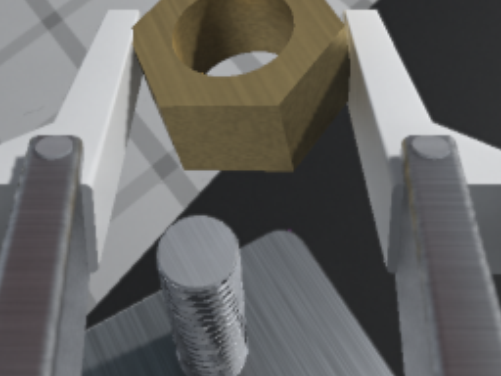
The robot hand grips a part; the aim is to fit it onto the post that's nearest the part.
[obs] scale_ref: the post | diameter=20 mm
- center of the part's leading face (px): (250, 94)
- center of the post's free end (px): (197, 250)
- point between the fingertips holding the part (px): (241, 44)
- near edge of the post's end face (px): (200, 286)
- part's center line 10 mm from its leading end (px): (240, 57)
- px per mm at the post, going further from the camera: 3.9
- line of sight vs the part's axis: 40.9°
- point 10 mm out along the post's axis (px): (193, 227)
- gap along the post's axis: 63.9 mm
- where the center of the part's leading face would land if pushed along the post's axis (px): (261, 276)

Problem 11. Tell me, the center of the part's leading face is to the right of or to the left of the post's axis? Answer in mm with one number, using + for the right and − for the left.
14.1

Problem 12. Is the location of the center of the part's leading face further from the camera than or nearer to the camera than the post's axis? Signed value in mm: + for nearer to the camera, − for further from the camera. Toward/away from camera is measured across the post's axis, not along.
8.4

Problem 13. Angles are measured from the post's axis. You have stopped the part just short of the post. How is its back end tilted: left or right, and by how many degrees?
Left, 7.5°

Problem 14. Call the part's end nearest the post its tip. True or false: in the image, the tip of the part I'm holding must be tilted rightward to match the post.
False
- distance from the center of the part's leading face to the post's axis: 16.4 mm
